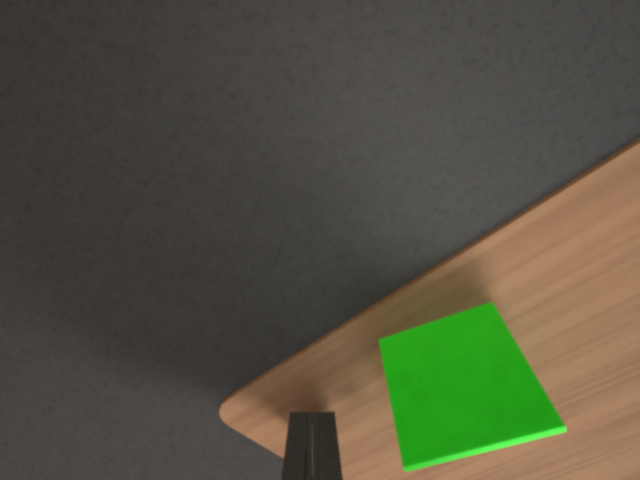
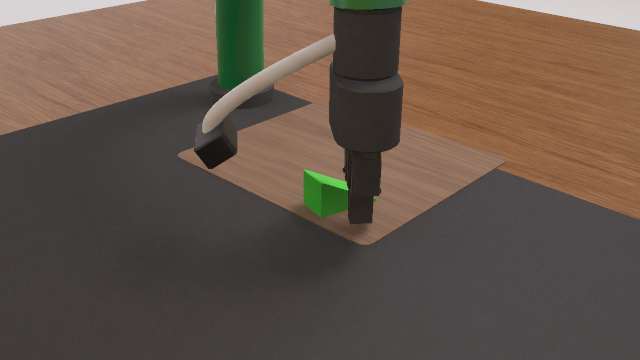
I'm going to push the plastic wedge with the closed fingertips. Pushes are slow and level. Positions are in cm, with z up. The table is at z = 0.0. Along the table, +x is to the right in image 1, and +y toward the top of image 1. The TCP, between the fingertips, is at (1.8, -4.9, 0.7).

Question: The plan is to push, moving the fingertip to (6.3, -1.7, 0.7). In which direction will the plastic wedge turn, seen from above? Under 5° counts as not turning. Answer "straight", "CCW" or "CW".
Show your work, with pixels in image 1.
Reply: The push goes from (312, 431) to (469, 363).
In image 1, it goes mostly right.
The center of mass is at (467, 405). Projected to the push's height, it's at (461, 389).
The push's line passes above the center of mass.
Pushing right, above the center of mass, turns it clockwise.
Answer: CW

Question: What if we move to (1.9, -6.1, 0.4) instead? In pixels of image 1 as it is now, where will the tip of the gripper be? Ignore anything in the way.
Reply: (314, 444)

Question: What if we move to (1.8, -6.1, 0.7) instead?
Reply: (312, 453)
